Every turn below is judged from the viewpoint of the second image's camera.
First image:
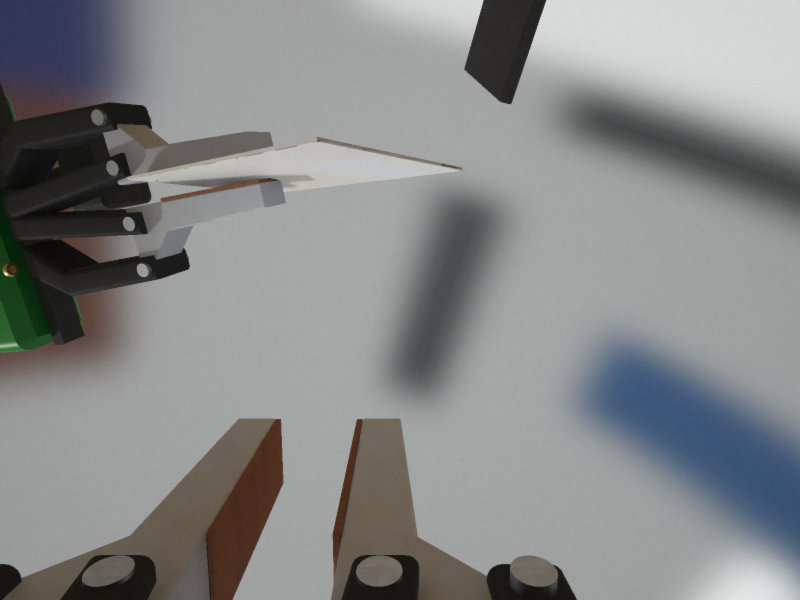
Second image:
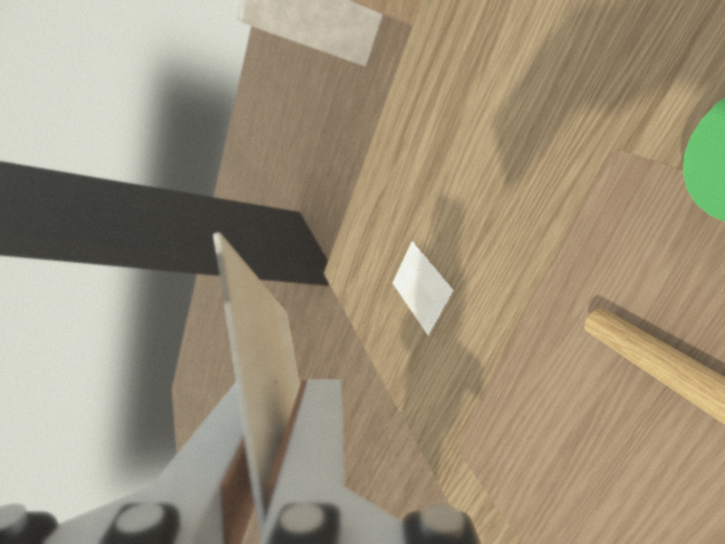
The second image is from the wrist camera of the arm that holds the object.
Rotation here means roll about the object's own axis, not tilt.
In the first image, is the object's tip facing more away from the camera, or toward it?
toward
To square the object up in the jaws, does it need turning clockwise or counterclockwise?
clockwise
